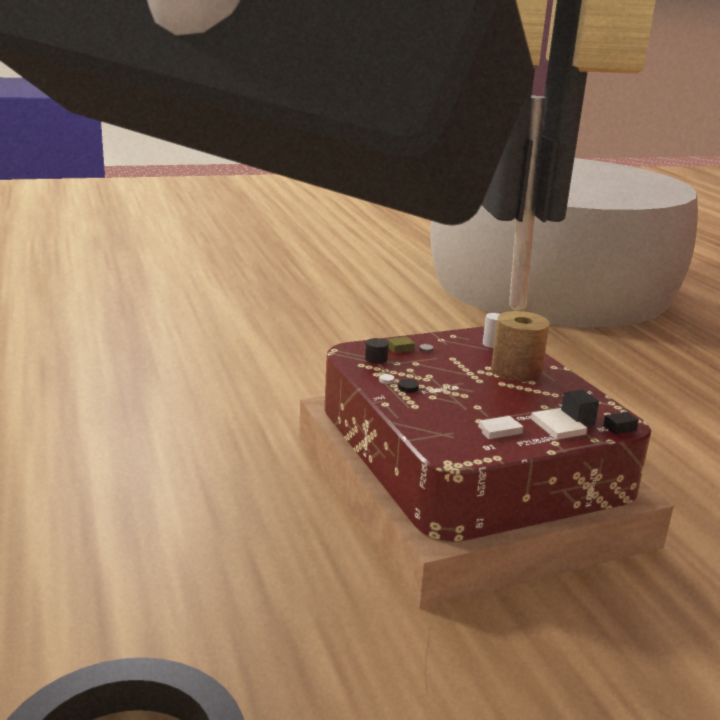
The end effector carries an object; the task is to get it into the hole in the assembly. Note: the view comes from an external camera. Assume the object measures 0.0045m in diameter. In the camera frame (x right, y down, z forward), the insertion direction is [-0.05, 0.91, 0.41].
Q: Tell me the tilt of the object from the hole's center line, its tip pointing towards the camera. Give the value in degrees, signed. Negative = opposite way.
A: -1

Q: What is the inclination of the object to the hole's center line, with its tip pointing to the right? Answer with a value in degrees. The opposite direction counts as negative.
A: 3

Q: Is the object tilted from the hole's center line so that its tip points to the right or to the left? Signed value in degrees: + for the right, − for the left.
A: 3
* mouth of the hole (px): [523, 320]
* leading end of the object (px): [517, 310]
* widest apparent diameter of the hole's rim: 19 px
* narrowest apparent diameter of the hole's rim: 6 px
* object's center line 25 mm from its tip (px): [525, 217]
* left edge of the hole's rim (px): [514, 319]
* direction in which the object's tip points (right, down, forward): [0.00, 0.91, 0.42]
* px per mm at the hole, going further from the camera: 1.3
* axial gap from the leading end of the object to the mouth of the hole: 2.7 mm
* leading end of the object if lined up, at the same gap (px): [524, 310]
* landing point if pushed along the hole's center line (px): [516, 320]
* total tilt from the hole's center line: 3°
